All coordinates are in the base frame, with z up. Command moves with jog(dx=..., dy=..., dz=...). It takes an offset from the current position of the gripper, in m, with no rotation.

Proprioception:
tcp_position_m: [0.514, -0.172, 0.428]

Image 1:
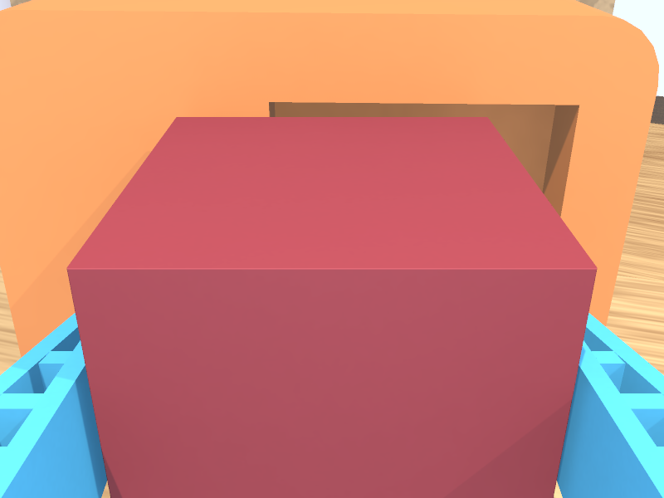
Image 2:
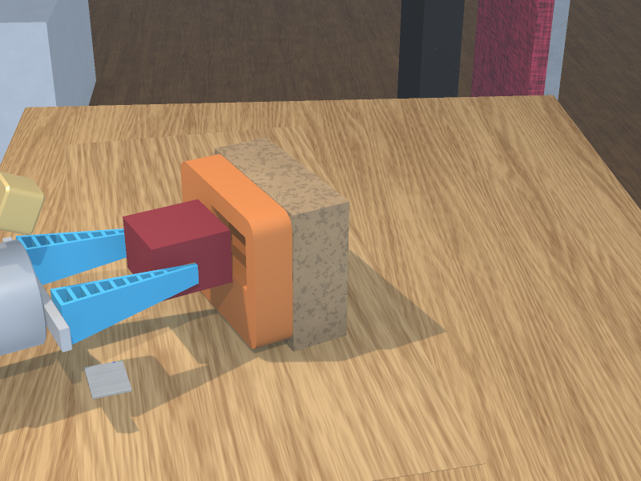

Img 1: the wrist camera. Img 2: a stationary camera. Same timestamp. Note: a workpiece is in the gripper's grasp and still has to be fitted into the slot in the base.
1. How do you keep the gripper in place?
jog(dx=0.000, dy=0.000, dz=0.000)
